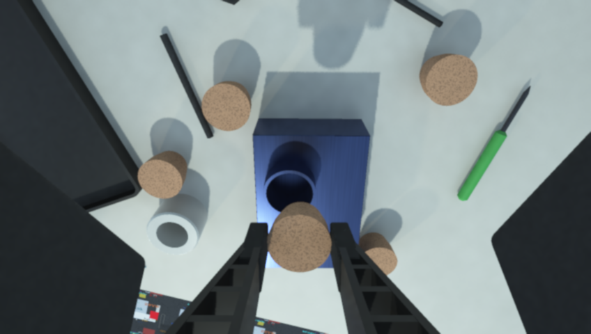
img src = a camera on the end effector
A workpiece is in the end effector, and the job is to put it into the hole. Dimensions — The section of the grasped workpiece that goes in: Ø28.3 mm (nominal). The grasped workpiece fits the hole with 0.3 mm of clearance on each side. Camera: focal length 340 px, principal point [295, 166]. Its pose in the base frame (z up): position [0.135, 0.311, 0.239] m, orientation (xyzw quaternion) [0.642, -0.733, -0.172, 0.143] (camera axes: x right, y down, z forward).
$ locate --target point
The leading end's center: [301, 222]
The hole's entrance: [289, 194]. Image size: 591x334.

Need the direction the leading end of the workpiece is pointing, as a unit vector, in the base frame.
[-0.17, -0.02, -0.99]
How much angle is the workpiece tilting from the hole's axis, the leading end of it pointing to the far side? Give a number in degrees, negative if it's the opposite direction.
9
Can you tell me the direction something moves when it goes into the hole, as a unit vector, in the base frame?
[0.00, 0.00, -1.00]
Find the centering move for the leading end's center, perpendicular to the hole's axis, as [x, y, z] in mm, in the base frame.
[-0.2, 7.0, 0.0]
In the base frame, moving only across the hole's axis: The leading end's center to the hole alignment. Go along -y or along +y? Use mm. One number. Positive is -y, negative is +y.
-7.0
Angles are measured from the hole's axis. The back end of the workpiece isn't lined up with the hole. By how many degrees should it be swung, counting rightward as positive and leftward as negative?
+3°
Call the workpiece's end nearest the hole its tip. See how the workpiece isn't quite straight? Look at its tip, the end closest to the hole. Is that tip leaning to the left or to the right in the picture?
Right
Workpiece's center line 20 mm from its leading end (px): [299, 240]
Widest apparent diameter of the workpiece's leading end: 44 px
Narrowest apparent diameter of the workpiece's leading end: 39 px
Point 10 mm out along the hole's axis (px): [289, 202]
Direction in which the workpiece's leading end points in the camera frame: [0.06, -0.29, 0.96]
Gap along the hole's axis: 30.9 mm
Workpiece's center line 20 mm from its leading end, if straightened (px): [301, 246]
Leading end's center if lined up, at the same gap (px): [288, 223]
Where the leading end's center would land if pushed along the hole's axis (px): [300, 192]
